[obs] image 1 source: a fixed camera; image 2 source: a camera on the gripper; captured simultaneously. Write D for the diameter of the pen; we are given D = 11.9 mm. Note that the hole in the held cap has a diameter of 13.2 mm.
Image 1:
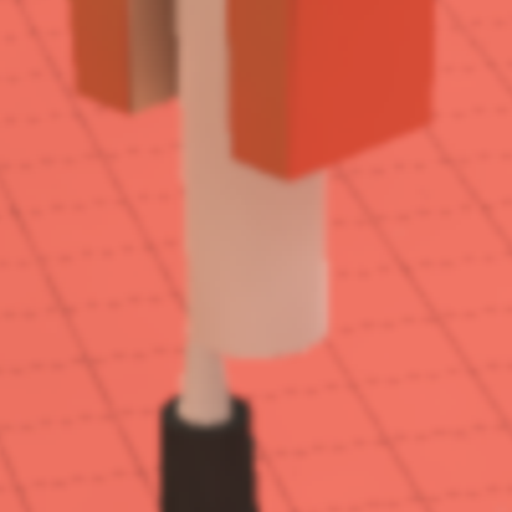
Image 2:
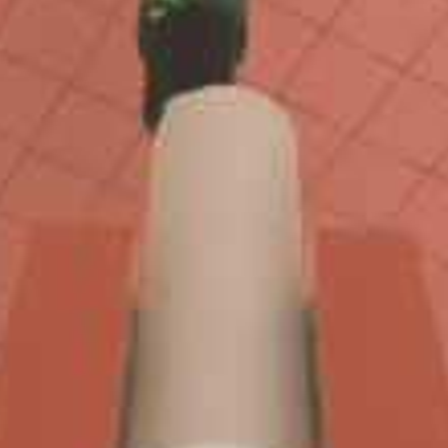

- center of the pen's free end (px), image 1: [202, 328]
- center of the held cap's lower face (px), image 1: [257, 328]
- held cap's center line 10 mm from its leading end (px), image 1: [255, 247]
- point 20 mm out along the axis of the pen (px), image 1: [197, 166]
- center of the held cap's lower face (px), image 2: [225, 141]
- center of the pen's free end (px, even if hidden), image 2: [183, 169]
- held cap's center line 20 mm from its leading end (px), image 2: [223, 266]
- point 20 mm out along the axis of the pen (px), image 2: [176, 296]
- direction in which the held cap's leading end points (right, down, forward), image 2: [0.02, -0.47, 0.88]
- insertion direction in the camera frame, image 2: [0.02, -0.47, 0.88]
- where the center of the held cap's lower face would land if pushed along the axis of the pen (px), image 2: [225, 141]
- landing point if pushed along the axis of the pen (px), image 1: [257, 330]
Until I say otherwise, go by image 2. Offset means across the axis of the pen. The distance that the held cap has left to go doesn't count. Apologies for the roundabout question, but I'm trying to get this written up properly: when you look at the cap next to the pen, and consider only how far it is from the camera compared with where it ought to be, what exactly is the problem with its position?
It's too close to the camera
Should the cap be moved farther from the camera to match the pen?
Yes
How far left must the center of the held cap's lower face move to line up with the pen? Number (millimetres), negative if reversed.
5
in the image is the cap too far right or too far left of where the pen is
too far right
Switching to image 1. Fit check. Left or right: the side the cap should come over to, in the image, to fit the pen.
Left
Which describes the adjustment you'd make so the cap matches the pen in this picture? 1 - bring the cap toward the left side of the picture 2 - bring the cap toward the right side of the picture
1
